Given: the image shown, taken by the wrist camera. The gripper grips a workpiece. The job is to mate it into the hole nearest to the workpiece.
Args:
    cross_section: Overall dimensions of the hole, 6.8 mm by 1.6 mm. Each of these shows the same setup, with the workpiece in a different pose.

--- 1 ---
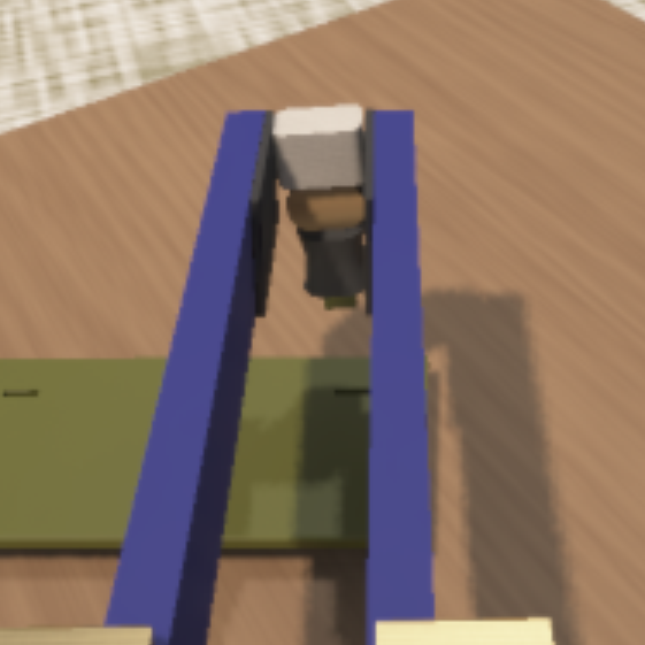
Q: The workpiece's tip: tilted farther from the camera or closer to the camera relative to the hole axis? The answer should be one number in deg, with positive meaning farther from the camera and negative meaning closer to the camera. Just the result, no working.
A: 0

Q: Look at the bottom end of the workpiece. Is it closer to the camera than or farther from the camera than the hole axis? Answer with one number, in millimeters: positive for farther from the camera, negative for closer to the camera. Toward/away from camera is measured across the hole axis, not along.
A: 4.7

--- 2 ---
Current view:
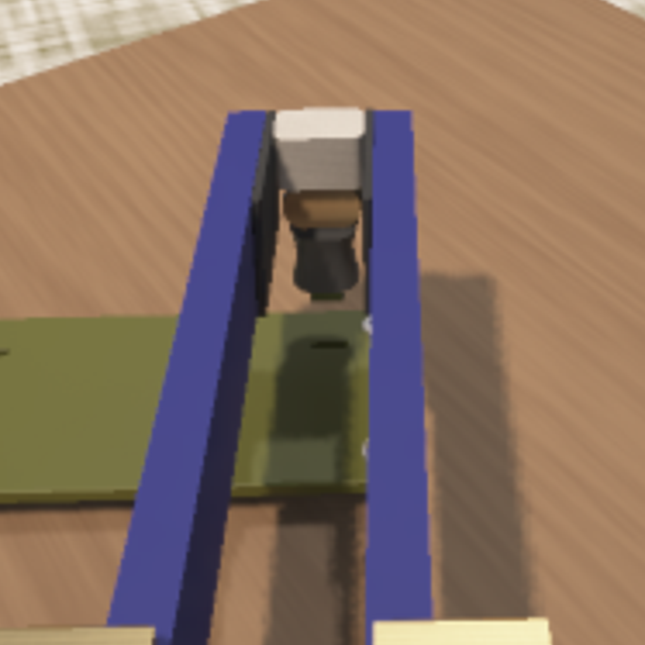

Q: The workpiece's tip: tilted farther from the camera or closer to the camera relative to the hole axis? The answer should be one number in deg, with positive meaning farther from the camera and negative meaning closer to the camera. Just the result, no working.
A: 4

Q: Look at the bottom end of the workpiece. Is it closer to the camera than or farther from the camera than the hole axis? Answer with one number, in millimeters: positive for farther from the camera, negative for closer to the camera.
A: 3.2

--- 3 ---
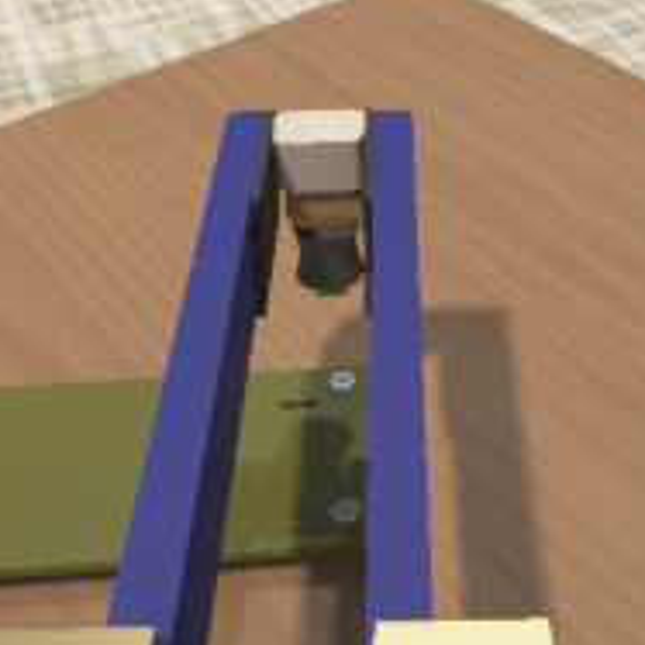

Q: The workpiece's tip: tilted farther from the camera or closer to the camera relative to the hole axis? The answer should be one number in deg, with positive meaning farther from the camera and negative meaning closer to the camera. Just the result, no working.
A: 7

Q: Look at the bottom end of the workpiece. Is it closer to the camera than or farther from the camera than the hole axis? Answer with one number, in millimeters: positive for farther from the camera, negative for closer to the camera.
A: 3.0

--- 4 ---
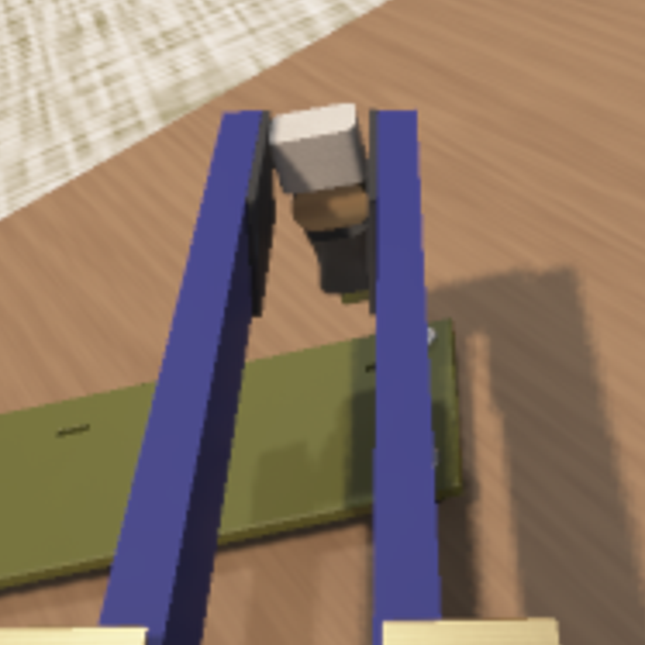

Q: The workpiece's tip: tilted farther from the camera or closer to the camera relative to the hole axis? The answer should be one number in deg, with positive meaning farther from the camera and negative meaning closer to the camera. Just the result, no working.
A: 4

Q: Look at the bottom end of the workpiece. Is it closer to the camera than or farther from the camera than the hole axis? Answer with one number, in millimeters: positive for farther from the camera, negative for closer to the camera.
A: -1.3

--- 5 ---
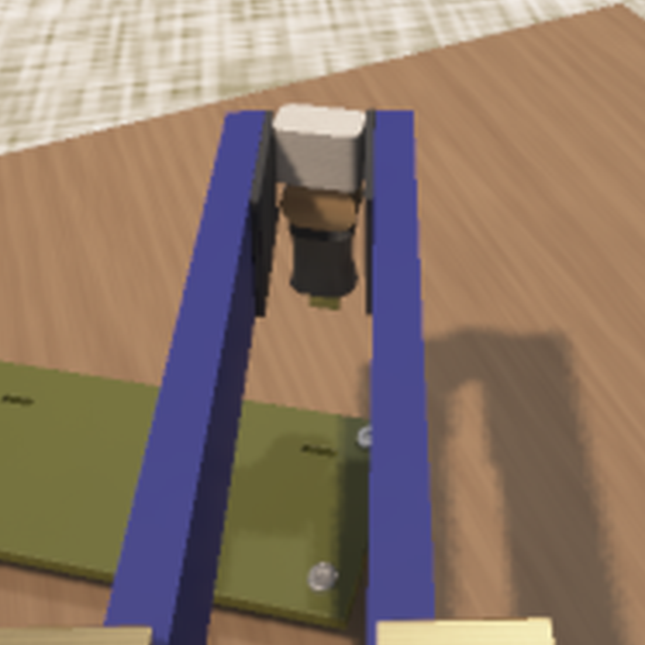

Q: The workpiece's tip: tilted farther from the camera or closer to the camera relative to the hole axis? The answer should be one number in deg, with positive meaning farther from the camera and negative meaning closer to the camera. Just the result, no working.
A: 1

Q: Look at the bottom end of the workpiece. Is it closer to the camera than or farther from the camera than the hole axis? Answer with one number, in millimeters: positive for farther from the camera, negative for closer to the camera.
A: 9.0

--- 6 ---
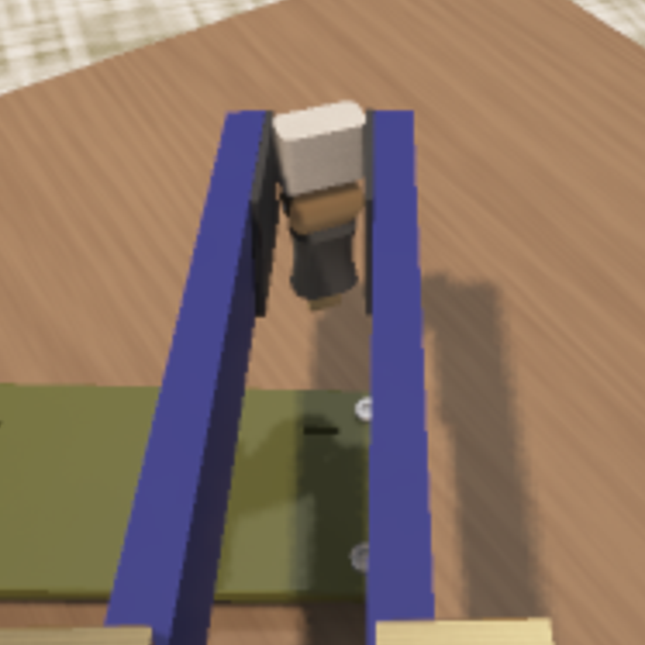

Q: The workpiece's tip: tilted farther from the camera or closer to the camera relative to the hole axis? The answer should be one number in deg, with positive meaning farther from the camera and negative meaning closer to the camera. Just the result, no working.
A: -5

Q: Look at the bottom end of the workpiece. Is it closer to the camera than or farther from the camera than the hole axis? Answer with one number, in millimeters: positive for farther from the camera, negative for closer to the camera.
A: 8.0

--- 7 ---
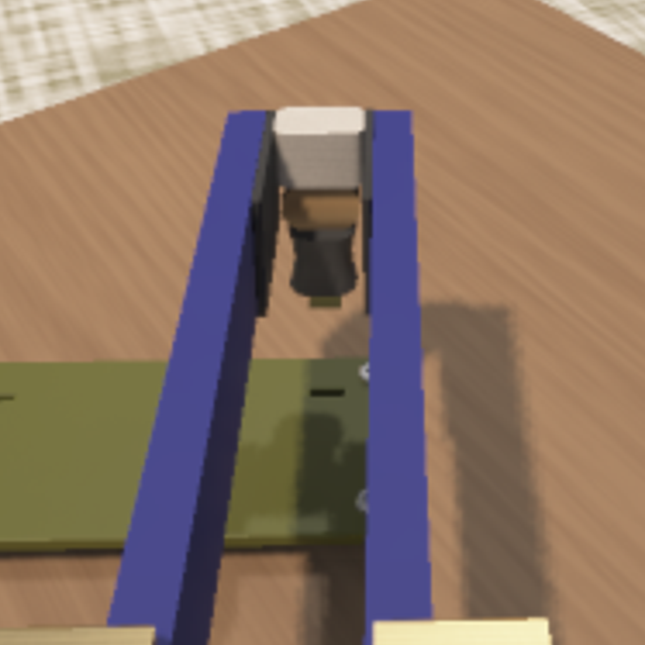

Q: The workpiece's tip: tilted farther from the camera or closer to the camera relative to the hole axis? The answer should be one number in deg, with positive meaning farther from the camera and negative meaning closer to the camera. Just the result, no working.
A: 0

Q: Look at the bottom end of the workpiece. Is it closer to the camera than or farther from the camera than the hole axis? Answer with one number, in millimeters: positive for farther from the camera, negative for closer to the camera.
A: 0.0

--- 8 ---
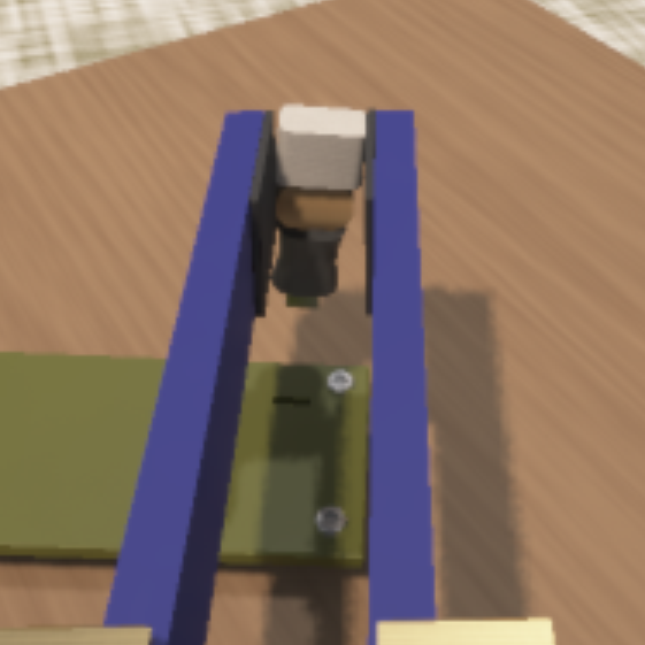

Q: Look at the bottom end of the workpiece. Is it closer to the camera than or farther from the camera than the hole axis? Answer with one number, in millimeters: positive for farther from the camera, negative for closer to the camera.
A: 10.4
